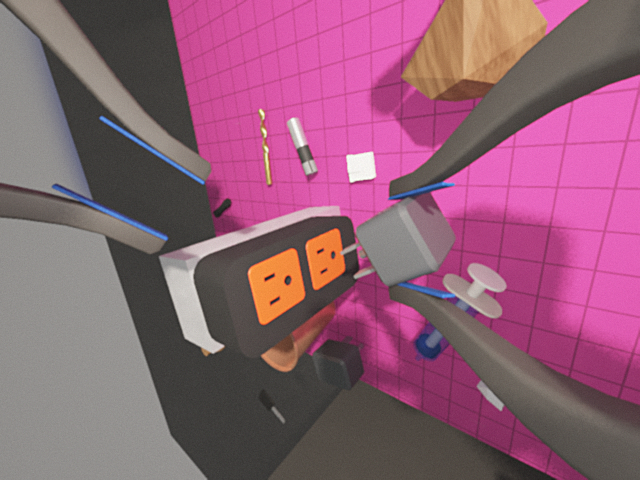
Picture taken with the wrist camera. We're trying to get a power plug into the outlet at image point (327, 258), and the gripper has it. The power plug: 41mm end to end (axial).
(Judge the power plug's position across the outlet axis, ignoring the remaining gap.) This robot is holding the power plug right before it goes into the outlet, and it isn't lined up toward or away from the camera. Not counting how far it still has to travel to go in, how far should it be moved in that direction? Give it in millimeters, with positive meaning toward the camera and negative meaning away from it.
-19.5 mm

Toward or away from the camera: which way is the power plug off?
Toward the camera

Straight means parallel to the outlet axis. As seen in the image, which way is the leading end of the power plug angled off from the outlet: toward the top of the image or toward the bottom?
bottom

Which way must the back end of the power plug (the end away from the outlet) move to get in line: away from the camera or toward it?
Away from the camera

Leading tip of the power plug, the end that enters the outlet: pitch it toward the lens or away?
Toward the lens

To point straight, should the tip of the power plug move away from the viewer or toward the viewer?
toward
